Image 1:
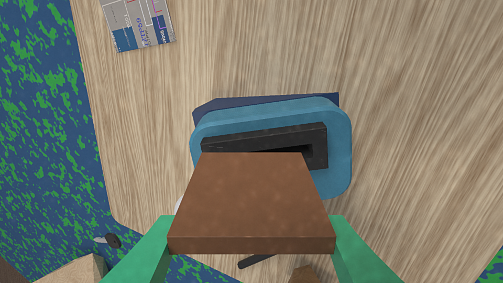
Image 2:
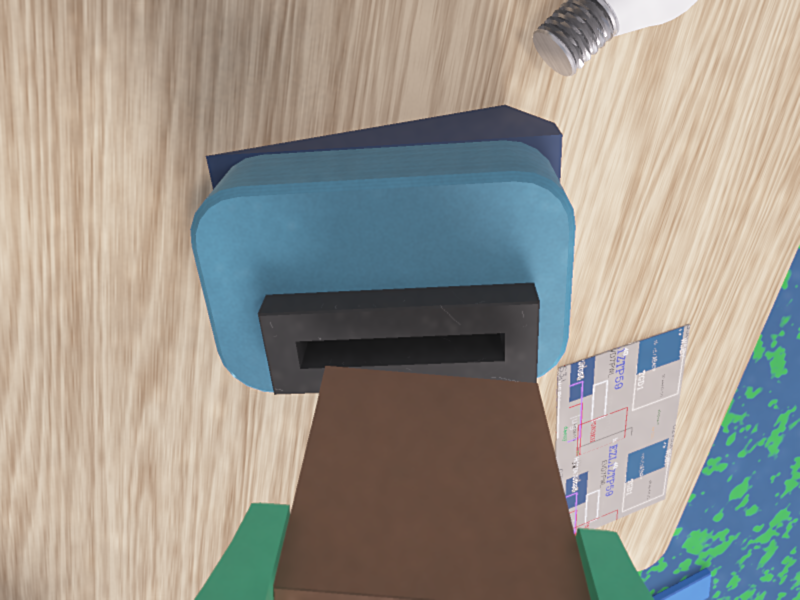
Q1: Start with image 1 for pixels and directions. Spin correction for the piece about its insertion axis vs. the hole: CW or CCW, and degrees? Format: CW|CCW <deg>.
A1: CCW 8
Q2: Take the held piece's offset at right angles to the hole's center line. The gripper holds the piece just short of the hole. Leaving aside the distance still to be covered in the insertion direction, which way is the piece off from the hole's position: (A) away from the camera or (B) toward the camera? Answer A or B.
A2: B
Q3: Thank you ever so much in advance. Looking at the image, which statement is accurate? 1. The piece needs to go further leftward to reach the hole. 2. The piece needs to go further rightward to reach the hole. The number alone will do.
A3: 2
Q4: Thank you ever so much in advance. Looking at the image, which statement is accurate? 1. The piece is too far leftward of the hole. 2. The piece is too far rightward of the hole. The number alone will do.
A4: 1
